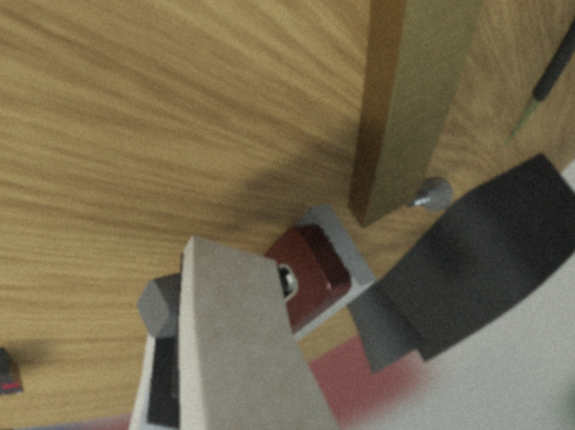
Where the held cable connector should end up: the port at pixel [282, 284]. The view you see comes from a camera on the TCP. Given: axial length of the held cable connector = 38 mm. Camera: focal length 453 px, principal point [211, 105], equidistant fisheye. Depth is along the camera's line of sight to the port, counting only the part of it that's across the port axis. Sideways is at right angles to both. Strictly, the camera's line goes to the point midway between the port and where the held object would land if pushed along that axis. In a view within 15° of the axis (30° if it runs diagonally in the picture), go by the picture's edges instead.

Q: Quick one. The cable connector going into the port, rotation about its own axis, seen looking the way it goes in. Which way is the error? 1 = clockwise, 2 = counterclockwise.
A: 2

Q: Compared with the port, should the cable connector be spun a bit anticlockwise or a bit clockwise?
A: clockwise

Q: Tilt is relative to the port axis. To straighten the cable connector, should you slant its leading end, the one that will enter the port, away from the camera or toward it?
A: toward

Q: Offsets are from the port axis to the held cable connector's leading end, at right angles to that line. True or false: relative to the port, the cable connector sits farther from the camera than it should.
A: False
